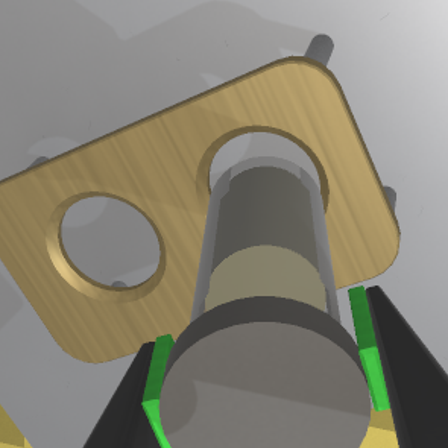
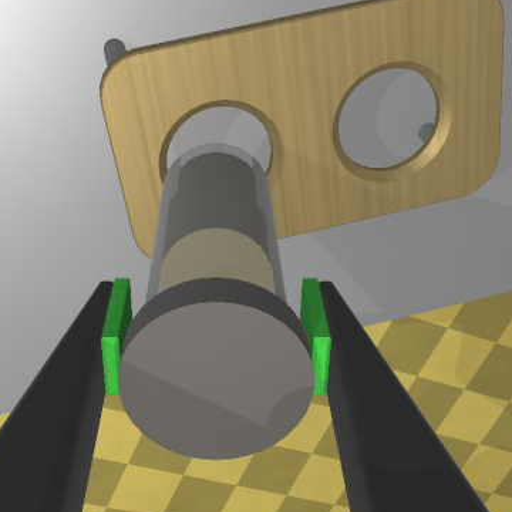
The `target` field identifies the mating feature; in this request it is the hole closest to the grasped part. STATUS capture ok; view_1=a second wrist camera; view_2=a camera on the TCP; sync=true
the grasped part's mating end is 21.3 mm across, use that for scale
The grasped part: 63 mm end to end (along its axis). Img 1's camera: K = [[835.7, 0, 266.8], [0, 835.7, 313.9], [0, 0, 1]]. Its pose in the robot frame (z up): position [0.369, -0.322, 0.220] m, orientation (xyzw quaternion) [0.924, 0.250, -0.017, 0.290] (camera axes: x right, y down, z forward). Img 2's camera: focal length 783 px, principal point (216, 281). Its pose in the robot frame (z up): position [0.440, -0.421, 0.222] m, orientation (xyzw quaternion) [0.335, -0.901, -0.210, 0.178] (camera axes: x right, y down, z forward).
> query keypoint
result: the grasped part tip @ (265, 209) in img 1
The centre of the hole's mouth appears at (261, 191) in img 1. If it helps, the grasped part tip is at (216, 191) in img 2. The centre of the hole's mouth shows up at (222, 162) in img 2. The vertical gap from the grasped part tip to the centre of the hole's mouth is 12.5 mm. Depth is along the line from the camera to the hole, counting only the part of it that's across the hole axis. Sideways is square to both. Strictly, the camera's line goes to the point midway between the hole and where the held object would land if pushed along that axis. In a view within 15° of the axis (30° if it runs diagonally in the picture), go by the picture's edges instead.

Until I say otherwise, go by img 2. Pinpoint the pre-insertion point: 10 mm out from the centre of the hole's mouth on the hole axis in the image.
(231, 180)
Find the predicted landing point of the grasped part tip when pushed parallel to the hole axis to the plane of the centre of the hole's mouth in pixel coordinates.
(205, 168)
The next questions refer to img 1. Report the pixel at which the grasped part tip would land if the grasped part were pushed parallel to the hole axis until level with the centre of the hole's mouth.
(277, 182)
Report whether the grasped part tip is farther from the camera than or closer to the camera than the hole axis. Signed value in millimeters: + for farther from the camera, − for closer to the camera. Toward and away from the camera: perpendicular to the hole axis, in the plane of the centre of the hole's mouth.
-3
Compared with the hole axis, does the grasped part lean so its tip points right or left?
left
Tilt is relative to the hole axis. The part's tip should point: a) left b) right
b
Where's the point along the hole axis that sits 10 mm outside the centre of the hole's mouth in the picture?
(252, 212)
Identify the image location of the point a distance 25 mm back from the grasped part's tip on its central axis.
(265, 270)
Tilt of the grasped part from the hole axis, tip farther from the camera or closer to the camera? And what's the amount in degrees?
6.1° farther
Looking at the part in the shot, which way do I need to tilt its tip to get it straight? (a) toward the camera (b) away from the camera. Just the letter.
a
